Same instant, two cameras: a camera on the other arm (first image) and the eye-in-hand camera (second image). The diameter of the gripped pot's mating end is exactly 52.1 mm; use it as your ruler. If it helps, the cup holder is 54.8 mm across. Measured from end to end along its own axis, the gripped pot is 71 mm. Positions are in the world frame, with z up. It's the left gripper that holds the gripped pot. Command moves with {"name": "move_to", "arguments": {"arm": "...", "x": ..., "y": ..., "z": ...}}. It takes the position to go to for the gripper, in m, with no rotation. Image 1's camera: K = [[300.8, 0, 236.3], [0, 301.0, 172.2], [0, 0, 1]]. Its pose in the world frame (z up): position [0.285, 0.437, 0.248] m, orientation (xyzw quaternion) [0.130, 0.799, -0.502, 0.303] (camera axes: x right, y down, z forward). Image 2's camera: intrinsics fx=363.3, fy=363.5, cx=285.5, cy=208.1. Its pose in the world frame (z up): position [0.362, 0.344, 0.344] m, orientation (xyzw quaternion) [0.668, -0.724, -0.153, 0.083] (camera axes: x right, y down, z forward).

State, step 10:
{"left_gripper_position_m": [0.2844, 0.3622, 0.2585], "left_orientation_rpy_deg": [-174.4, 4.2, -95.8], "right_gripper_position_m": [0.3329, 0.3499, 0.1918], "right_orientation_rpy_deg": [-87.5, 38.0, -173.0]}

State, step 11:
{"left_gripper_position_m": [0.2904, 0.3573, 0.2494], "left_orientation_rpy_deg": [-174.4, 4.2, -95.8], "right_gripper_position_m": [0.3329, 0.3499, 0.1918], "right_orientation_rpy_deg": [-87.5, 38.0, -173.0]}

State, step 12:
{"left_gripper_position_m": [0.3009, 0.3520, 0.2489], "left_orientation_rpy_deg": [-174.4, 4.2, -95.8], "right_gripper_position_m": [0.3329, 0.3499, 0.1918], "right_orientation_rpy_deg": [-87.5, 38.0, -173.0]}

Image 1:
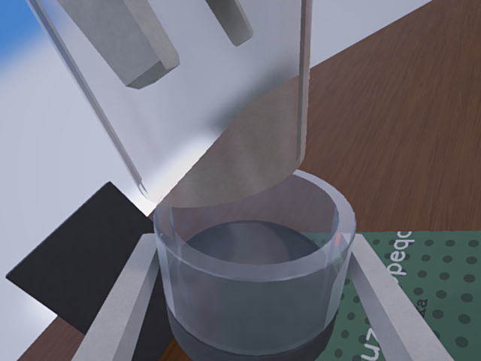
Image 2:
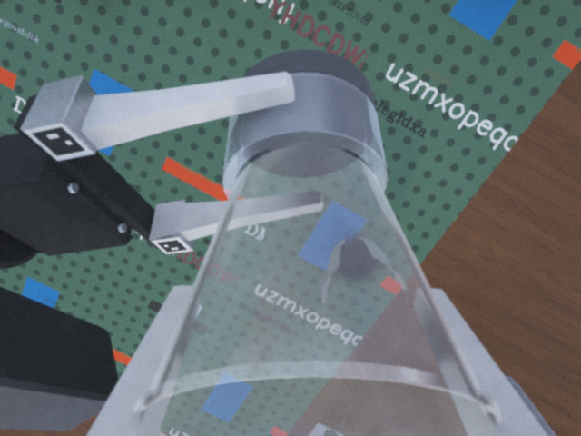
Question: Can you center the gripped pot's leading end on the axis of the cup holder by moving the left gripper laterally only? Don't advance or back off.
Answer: {"name": "move_to", "arguments": {"arm": "left", "x": 0.2925, "y": 0.3531, "z": 0.2423}}
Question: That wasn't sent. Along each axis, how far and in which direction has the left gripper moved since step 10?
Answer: [0.0165, -0.0102, -0.0096]
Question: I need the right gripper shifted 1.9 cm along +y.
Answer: {"name": "move_to", "arguments": {"arm": "right", "x": 0.3329, "y": 0.3689, "z": 0.1918}}
